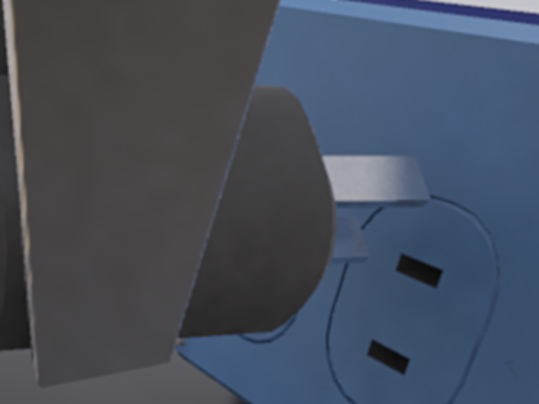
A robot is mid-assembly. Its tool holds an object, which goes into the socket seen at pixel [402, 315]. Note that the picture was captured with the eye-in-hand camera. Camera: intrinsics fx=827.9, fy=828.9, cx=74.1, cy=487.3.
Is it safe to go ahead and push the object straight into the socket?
Not yet. Tilt the object's tail end 10° toward the viewer, pivoting on its tip. Twist it 40° anticlockwise, as seen from its tail end. Move the object 13.6 mm toward the bottom of the picture and 0.7 mm away from the viewer. Then push it straight in.

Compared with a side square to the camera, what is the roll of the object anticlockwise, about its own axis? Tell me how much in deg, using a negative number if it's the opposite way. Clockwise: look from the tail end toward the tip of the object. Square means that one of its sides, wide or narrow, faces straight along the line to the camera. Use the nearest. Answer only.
34
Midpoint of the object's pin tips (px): (390, 212)
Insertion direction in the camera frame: [0.87, -0.15, 0.47]
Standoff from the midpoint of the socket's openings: 4.6 mm
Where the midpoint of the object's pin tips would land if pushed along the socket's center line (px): (413, 212)
